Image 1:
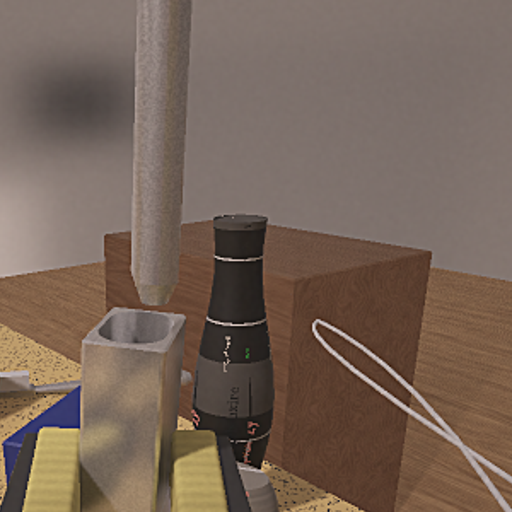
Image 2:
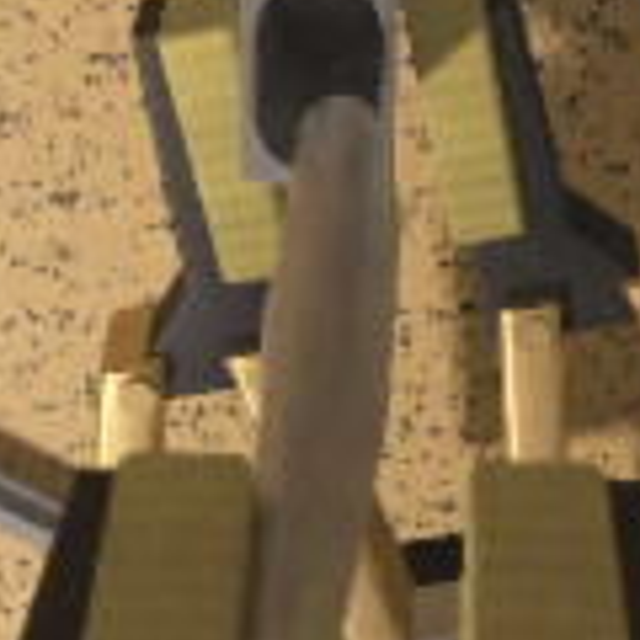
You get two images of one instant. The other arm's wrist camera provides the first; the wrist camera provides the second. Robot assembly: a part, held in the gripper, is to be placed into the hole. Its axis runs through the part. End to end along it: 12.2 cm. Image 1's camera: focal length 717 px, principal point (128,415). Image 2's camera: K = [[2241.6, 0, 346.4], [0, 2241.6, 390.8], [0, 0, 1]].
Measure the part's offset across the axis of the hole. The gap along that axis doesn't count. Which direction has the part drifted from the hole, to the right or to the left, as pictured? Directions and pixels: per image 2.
It has drifted to the right.

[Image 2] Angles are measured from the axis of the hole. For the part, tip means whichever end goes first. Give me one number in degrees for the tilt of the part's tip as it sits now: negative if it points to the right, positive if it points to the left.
-1.7°

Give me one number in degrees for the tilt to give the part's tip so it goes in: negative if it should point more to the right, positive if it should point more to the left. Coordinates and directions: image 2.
+1.7°

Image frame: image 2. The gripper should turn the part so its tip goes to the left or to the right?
So the tip goes to the left.

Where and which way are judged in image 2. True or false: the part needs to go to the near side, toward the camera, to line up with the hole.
True

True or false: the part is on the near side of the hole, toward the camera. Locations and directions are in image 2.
False

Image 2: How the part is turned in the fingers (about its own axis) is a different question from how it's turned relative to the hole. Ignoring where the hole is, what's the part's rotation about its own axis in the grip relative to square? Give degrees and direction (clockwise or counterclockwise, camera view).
16.9° counterclockwise

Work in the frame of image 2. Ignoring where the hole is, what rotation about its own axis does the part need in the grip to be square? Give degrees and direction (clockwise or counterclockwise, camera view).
16.9° clockwise

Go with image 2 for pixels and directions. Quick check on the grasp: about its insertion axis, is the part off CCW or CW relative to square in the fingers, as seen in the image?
CCW

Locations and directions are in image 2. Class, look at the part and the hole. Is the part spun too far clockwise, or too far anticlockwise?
anticlockwise

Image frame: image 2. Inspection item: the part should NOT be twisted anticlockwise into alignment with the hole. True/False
True
